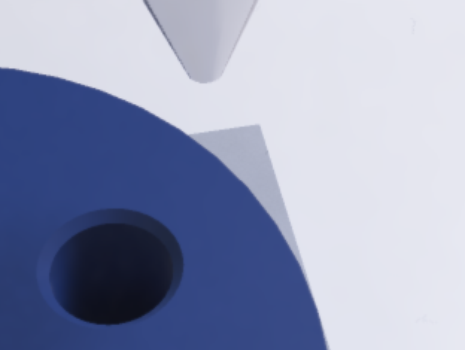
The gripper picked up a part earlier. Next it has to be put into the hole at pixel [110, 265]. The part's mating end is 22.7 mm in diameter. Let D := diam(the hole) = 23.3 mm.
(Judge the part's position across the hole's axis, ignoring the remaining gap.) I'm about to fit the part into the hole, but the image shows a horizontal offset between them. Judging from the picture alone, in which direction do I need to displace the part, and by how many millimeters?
Left, 19.1 mm.

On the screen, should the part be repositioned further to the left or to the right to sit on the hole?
It should be repositioned further to the left.

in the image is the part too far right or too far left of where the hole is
too far right

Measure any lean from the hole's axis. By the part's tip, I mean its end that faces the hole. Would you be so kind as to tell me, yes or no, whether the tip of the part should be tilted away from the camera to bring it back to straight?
Yes

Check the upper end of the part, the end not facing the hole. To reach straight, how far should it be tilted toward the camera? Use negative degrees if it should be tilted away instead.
3°

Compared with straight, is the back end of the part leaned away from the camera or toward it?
Away from the camera

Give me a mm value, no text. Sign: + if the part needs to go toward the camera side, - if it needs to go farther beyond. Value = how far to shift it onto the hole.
12.3

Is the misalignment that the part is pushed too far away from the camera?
Yes

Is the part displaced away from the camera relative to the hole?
Yes
